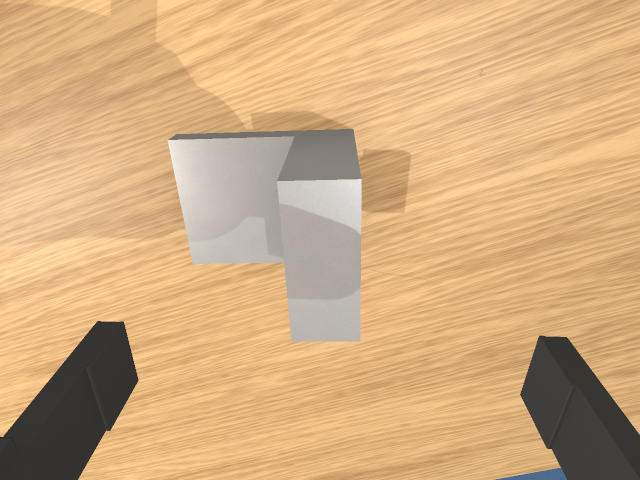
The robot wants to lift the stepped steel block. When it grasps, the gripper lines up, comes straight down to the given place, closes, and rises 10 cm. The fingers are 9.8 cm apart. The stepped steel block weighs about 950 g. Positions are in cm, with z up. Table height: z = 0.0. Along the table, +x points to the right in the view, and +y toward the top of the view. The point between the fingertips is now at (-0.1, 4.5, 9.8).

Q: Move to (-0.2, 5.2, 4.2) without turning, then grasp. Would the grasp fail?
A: No.

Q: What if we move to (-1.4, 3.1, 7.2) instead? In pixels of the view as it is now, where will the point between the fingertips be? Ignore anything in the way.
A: (289, 333)

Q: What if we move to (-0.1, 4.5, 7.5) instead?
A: (329, 303)

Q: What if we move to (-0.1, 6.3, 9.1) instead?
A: (329, 279)

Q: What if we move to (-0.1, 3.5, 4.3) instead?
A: (330, 274)
